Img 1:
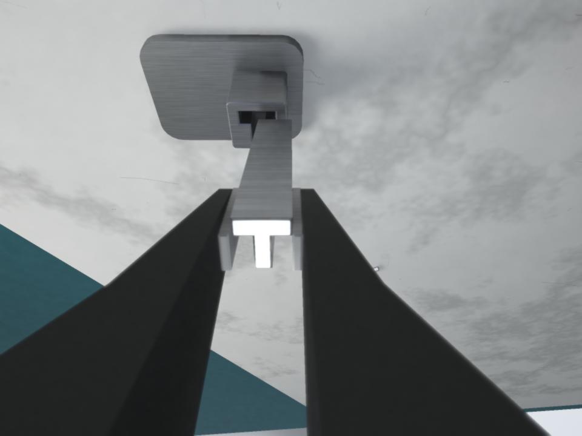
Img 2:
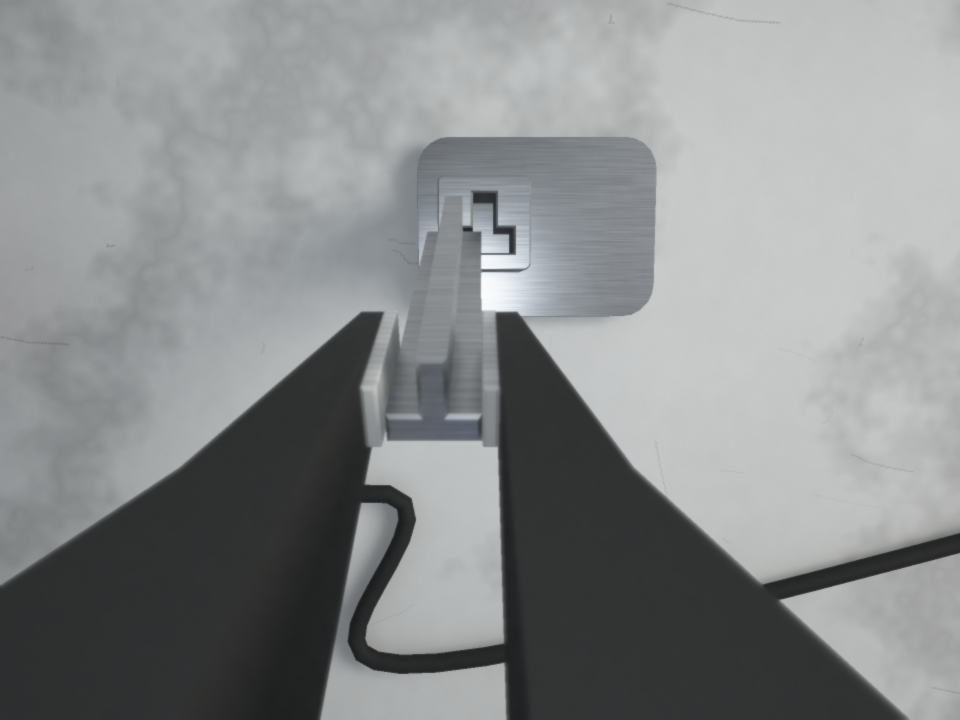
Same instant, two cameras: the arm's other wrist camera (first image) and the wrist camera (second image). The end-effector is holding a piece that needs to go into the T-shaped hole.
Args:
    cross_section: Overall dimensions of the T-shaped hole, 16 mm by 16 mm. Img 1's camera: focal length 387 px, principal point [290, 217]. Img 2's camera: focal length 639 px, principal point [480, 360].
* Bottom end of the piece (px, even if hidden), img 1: [275, 135]
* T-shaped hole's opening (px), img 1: [257, 127]
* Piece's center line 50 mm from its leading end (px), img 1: [269, 181]
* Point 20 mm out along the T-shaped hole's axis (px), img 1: [254, 158]
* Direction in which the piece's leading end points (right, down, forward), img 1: [0.00, -0.48, 0.88]
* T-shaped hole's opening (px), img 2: [484, 222]
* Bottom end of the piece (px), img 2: [454, 222]
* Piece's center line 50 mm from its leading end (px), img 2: [445, 298]
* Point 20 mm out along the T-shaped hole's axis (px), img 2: [486, 214]
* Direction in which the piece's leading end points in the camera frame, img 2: [0.00, -0.48, 0.88]
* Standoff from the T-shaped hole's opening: 6.1 mm
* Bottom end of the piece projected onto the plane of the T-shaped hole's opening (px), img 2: [454, 225]
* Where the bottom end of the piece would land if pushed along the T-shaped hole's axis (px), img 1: [275, 126]

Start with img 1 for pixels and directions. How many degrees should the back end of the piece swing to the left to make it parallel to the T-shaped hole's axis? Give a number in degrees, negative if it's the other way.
-2

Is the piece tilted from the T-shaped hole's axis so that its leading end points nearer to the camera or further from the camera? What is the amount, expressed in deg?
Further, 23 degrees

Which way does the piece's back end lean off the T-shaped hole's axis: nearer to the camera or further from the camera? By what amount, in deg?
Nearer, 23 degrees

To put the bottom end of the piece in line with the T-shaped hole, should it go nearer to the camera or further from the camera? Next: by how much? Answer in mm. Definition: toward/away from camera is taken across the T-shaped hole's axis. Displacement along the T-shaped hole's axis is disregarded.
Further, 1.5 mm

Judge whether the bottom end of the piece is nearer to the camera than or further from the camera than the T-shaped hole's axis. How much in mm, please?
Nearer, 1.5 mm

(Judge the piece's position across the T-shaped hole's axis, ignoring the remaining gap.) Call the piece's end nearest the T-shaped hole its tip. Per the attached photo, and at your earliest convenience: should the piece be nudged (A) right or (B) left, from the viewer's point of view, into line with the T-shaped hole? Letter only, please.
B

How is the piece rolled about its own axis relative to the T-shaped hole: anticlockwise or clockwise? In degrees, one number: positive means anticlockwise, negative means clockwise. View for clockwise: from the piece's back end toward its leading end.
0
